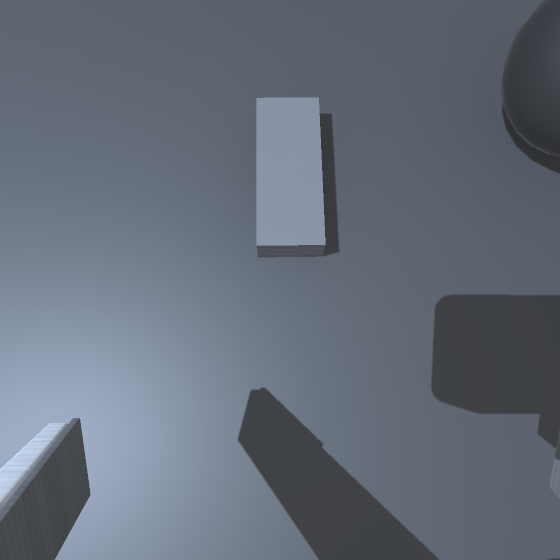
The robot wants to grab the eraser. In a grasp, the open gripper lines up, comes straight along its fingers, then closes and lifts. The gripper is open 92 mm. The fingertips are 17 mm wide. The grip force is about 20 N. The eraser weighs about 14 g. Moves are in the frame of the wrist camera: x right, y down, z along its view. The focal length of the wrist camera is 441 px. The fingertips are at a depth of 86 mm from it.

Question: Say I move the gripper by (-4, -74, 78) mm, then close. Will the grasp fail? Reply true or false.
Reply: false

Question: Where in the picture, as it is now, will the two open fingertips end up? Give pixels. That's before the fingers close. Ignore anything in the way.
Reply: (168, 172) and (414, 170)
